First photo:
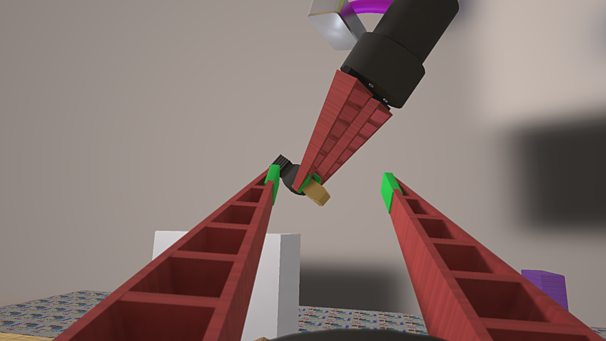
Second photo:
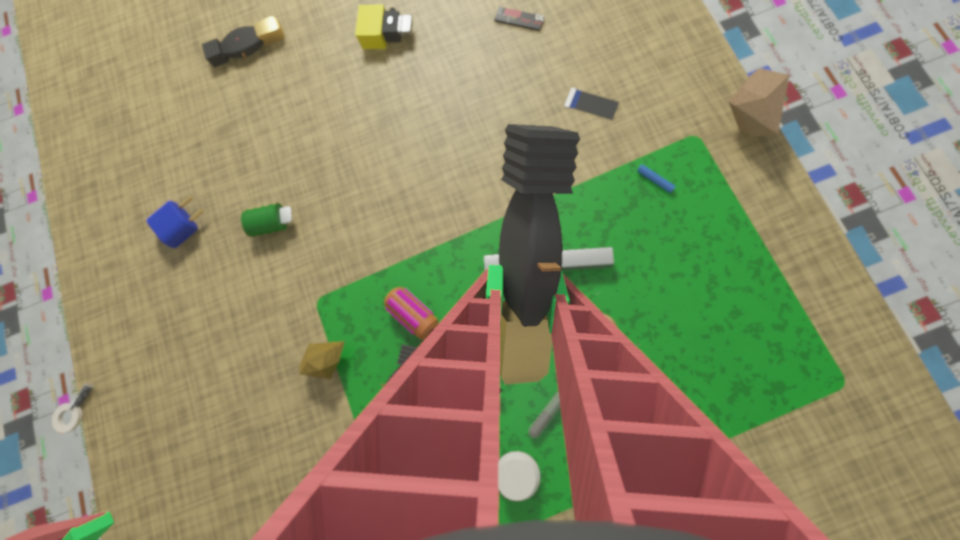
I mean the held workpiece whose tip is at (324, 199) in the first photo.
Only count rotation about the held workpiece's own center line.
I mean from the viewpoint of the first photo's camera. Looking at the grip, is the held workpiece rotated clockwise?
yes
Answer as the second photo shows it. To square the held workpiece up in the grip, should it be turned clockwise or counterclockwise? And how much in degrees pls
clockwise, 17 deg
